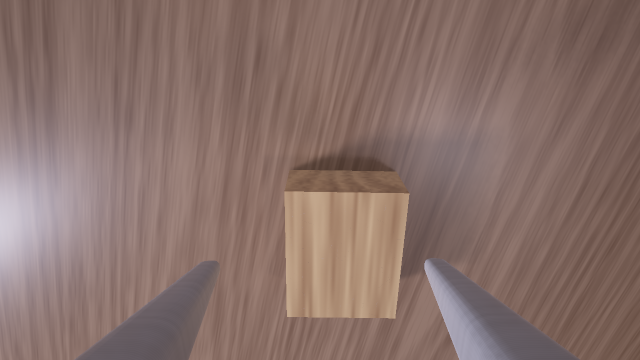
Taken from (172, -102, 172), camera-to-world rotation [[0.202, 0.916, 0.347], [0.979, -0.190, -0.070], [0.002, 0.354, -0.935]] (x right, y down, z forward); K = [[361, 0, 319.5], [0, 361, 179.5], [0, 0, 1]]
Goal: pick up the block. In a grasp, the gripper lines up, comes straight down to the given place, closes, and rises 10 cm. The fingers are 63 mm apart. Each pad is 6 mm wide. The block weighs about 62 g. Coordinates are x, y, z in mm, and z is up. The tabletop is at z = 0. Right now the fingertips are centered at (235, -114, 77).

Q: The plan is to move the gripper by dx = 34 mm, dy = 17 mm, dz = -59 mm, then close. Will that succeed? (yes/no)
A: no
